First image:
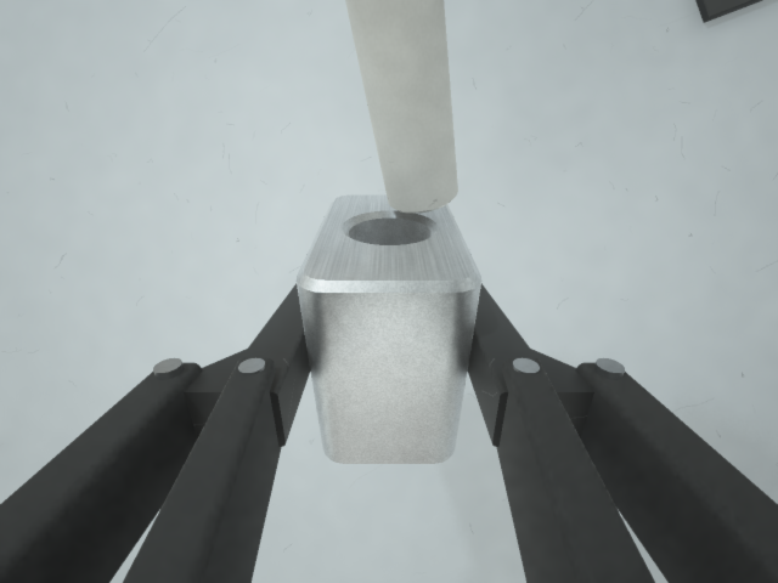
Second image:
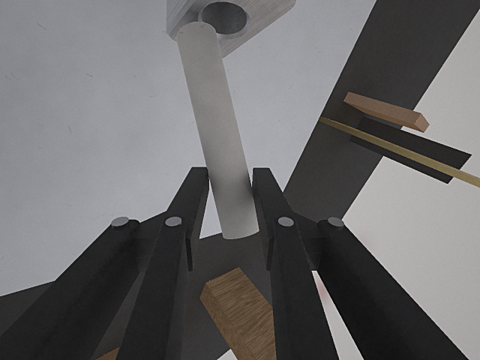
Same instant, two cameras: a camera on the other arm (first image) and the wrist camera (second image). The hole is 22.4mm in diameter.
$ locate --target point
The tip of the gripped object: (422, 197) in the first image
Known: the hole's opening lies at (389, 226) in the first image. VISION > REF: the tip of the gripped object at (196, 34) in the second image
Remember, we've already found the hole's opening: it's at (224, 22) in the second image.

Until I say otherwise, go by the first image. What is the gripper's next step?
Tilt the gripped object's rear end 11° to the right and 9° away from the viewer, pivoting on its tip. Move the gripped object 9.0 mm to the left and 11.5 mm toward the viewer. Then push it straight in.
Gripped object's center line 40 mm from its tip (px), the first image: (398, 28)
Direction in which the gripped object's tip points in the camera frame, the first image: [0.19, 0.76, 0.62]
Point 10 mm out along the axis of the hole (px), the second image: (224, 43)
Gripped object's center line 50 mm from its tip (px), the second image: (218, 132)
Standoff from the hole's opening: 4.4 mm
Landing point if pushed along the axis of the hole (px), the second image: (196, 25)
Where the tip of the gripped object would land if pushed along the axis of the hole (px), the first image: (422, 212)
